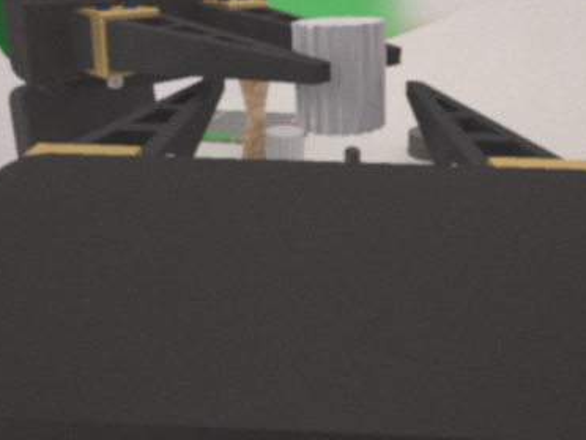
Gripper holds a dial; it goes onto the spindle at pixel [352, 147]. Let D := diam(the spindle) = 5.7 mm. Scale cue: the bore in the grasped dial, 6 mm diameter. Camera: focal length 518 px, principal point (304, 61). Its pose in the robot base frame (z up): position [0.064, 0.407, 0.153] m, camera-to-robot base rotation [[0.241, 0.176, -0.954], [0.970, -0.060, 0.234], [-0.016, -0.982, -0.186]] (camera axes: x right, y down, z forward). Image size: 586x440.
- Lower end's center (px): (341, 122)
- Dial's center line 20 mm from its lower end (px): (339, 36)
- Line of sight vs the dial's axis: 74°
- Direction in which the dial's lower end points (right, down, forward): [0.03, 0.99, 0.17]
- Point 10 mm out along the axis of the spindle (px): (352, 119)
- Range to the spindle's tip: 18.1 cm
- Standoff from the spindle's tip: 26.3 mm
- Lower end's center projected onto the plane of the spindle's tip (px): (341, 228)
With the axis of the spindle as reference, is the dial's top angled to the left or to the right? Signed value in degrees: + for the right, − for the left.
-1
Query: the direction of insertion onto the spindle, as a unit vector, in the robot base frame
[0.00, 0.00, -1.00]
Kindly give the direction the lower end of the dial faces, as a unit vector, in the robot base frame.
[0.02, 0.01, -1.00]
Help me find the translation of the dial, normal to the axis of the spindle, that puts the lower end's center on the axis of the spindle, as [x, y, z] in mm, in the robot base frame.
[-51.2, 20.6, 0.0]
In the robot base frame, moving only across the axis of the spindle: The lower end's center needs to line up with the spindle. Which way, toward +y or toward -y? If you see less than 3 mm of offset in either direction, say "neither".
+y
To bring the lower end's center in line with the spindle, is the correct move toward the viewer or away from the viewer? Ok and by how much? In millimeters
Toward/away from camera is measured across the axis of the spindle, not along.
Away, 55.1 mm
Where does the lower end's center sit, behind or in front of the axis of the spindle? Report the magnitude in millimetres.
In front, 55.1 mm
